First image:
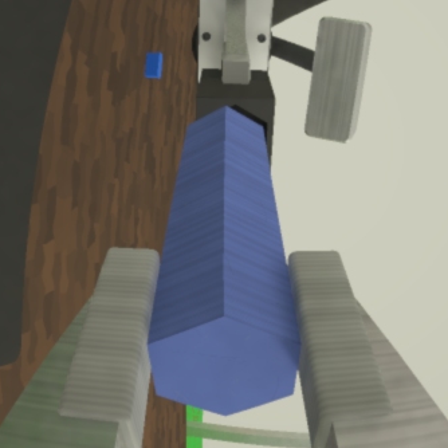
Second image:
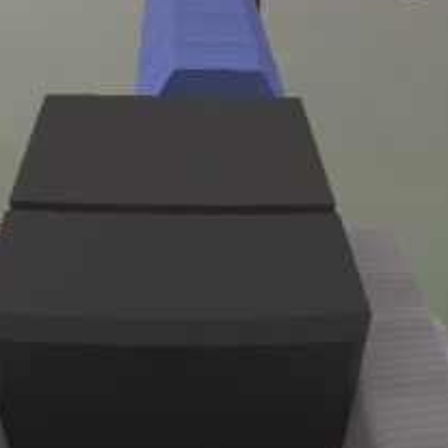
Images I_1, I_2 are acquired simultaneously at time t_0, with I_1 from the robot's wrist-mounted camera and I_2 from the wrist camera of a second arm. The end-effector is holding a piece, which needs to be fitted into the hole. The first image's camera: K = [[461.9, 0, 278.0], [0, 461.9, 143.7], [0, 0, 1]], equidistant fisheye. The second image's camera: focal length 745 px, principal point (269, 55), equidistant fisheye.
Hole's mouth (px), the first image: (234, 139)
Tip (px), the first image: (224, 145)
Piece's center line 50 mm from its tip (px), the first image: (223, 246)
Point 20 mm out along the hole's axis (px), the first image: (235, 165)
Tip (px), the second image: (215, 135)
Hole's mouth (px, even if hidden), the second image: (172, 189)
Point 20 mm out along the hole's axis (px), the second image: (173, 116)
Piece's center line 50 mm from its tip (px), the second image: (202, 21)
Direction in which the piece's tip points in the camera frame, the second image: [0.12, 0.39, -0.91]
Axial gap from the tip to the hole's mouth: 20.2 mm
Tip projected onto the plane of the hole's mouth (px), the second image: (222, 211)
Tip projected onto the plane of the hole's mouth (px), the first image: (225, 121)

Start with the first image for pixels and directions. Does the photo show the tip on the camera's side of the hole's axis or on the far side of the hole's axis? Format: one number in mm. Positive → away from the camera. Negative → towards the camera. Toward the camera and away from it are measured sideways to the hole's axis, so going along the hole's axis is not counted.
-6.7

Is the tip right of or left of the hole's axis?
Left

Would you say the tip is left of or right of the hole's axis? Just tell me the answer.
Left

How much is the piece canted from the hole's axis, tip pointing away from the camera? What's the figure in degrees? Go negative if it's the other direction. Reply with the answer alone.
-1

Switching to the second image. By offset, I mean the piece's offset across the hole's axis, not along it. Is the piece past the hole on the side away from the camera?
Yes

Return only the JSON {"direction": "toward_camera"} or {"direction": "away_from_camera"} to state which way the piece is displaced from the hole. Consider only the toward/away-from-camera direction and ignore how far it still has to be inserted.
{"direction": "away_from_camera"}
